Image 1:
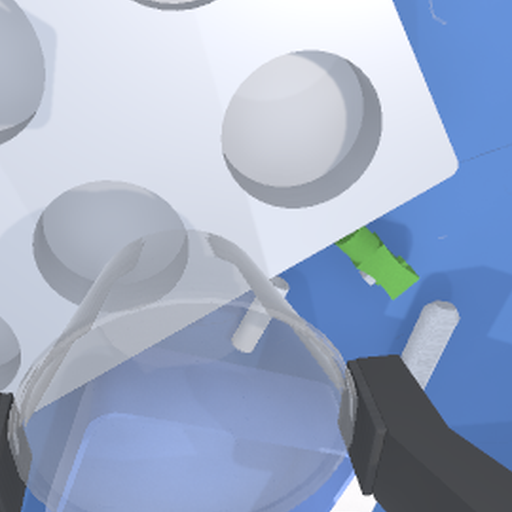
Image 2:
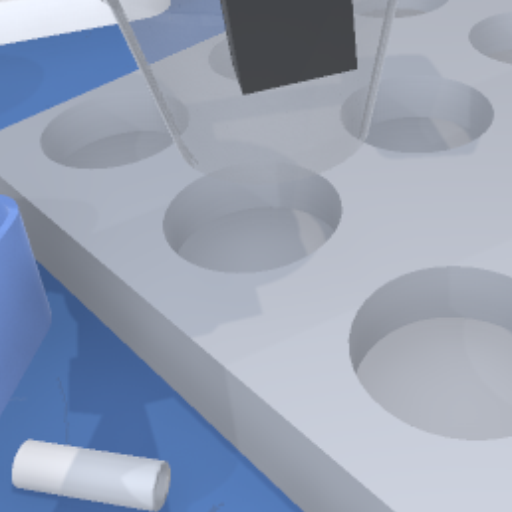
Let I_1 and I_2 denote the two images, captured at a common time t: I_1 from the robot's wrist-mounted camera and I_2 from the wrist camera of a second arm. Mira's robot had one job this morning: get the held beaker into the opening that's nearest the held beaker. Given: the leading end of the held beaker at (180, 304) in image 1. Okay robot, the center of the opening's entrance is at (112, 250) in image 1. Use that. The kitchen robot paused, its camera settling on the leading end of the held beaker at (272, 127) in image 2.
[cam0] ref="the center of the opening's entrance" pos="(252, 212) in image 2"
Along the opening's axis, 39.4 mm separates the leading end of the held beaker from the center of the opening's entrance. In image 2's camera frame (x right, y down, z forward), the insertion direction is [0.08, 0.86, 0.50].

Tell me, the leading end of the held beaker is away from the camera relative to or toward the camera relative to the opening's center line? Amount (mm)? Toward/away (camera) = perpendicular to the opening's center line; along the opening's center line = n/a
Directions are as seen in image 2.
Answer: toward, 20.5 mm
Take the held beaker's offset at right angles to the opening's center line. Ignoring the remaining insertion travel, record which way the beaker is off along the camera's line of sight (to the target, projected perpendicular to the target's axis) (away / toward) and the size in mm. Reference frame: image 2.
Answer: Toward, 20.5 mm
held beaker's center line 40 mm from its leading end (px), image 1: (188, 423)
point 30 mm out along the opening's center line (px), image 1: (105, 305)
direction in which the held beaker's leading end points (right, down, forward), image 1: [-0.12, -0.48, 0.87]
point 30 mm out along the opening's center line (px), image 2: (240, 121)
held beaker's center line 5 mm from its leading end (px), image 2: (270, 109)
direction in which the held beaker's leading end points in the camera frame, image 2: [0.08, 0.86, 0.50]
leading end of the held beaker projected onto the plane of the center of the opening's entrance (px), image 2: (286, 255)
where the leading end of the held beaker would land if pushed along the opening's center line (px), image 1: (175, 232)
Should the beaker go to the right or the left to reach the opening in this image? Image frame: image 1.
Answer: The left
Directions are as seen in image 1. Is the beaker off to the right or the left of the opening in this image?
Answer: The right
